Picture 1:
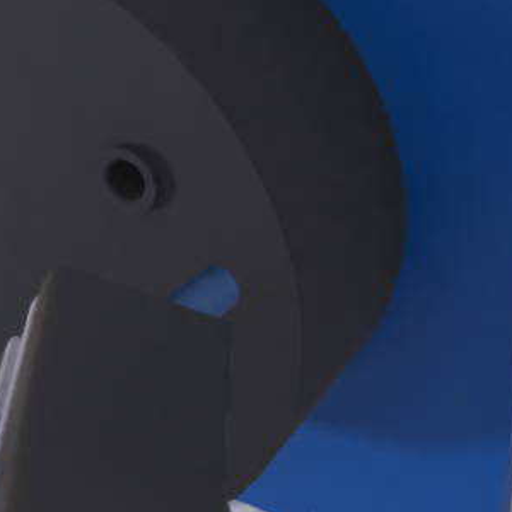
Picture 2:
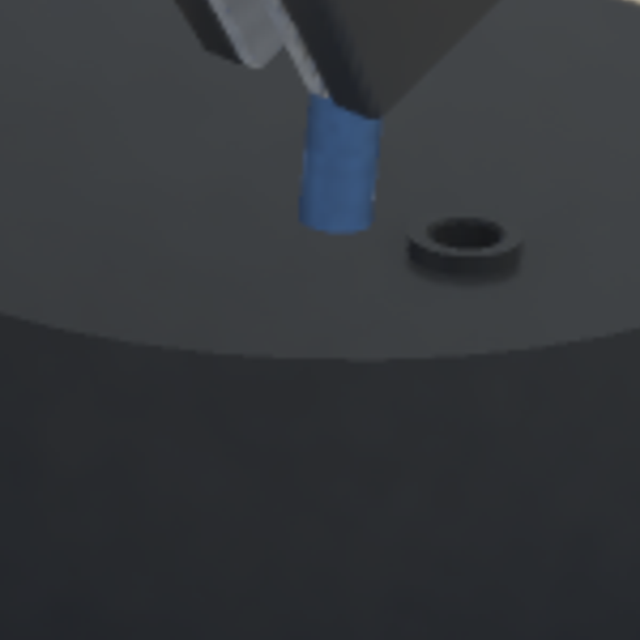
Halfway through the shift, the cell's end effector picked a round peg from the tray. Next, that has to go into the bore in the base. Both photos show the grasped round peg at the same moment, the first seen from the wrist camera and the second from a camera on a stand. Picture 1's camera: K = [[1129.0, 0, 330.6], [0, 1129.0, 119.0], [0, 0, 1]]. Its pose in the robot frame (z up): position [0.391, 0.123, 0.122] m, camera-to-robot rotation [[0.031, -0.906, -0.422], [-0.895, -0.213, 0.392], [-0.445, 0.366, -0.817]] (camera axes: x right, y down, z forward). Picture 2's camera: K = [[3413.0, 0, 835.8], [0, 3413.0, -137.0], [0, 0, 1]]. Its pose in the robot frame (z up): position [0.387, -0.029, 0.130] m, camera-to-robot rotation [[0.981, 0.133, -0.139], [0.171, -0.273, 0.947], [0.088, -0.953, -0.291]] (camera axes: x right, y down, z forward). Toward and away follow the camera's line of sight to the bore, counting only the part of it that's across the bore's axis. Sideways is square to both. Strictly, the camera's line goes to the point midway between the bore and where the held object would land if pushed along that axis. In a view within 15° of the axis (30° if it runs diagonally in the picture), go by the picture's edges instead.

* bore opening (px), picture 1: [124, 181]
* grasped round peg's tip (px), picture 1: [219, 286]
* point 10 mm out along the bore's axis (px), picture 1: [69, 220]
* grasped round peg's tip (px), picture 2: [335, 219]
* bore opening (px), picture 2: [465, 233]
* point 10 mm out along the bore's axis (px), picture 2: [473, 104]
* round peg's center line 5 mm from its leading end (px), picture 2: [341, 149]
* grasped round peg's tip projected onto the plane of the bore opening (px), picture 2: [330, 316]
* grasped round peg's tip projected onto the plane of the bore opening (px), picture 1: [252, 255]
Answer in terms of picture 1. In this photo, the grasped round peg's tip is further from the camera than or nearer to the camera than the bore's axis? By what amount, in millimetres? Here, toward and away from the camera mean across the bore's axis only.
8.3 mm nearer
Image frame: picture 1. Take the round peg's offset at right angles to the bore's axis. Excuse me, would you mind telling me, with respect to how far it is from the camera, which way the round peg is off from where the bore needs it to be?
Too near the camera
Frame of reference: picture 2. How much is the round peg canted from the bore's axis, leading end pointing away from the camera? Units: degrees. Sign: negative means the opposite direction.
-4
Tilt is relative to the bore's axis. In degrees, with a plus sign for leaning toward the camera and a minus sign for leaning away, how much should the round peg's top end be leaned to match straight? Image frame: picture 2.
+4°
